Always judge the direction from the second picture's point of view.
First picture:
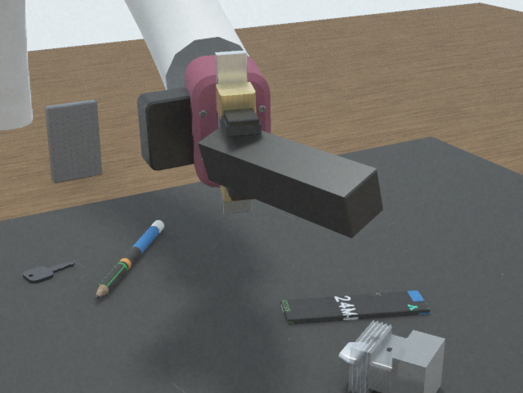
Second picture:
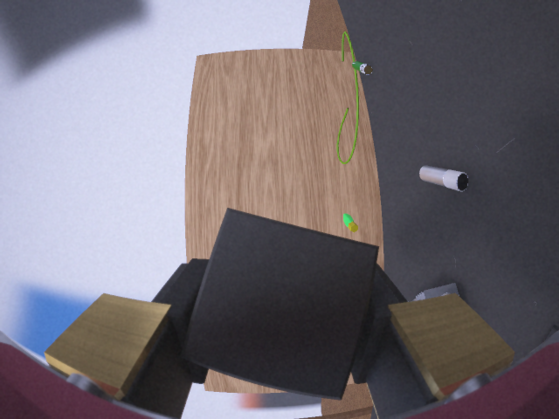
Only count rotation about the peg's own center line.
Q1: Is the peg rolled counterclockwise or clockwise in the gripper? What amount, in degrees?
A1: Clockwise, 15 degrees
